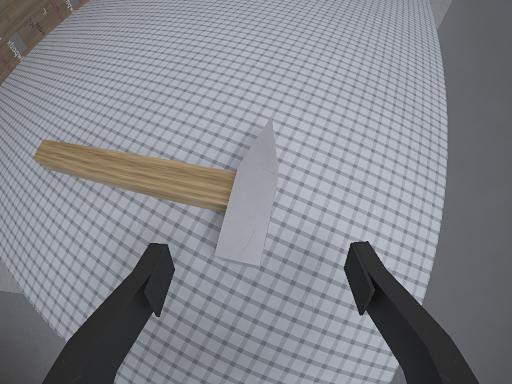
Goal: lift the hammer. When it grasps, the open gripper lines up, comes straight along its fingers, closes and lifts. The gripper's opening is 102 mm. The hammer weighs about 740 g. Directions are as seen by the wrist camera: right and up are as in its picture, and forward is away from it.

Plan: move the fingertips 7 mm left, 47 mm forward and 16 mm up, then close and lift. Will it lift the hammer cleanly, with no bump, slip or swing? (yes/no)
yes
